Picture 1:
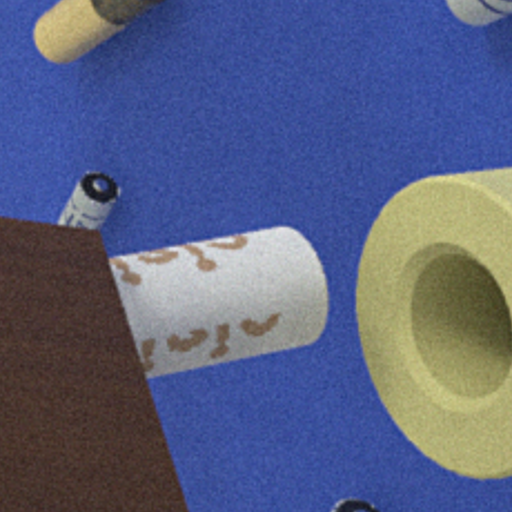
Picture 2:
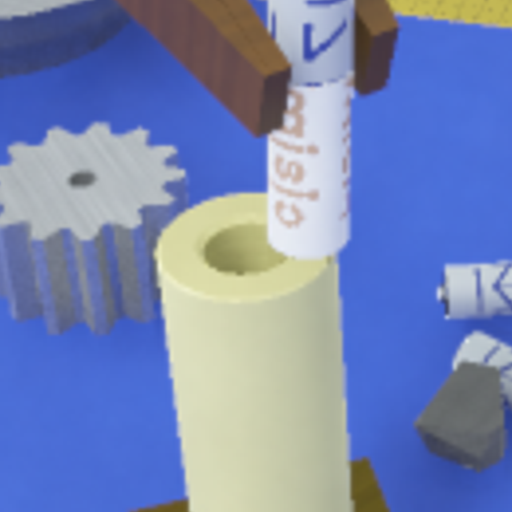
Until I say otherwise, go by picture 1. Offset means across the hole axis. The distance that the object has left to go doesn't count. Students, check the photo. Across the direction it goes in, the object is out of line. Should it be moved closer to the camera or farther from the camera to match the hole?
Closer

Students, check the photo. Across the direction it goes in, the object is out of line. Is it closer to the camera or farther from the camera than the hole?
Farther

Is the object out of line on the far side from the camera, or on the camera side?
On the far side from the camera, 10 mm.

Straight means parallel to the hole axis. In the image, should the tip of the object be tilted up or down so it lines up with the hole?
down

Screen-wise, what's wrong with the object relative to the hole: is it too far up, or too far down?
It's too far up on the screen.

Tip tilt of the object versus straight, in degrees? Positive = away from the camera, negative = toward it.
-3°
